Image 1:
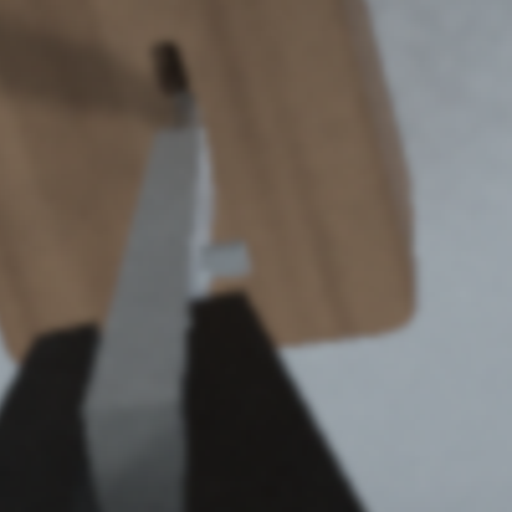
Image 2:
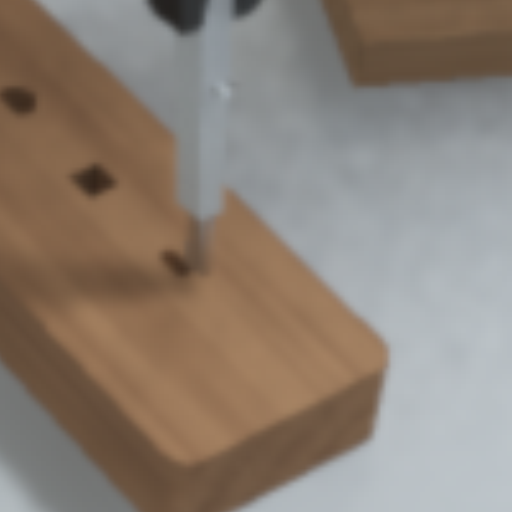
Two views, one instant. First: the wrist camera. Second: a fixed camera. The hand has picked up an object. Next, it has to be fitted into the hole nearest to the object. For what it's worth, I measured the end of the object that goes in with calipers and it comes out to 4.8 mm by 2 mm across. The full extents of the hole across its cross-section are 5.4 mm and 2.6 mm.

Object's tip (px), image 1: (190, 118)
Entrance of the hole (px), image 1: (170, 69)
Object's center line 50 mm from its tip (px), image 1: (144, 439)
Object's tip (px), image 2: (199, 268)
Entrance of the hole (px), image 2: (175, 263)
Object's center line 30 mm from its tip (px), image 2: (202, 74)
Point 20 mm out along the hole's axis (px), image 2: (189, 159)
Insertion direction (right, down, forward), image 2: [-0.06, 0.73, 0.68]
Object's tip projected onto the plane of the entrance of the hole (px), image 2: (197, 277)
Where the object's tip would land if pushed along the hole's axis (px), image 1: (192, 105)

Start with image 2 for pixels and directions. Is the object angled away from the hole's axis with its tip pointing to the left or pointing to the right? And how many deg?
Right, 6°

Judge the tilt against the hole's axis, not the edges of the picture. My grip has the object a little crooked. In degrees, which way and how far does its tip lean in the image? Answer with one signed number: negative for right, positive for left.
-6°

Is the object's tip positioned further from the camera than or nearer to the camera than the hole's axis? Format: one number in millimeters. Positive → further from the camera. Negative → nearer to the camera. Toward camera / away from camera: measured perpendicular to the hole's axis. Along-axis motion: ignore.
-2.1

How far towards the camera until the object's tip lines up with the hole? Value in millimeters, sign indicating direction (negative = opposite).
-2.1

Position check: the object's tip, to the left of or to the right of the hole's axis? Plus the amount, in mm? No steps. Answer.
Right, 3.3 mm

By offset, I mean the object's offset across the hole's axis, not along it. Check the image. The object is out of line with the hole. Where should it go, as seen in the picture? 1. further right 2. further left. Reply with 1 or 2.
2

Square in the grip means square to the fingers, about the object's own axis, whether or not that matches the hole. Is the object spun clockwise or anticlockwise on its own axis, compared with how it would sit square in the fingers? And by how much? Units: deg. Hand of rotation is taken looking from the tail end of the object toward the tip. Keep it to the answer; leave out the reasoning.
Clockwise, 6°

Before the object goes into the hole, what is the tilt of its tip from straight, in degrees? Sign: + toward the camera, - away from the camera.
+15°

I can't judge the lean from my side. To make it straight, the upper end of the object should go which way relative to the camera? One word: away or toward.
toward

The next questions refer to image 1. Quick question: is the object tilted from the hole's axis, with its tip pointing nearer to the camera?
No

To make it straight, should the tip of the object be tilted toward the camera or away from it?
The tip should be tilted 16° toward the camera.
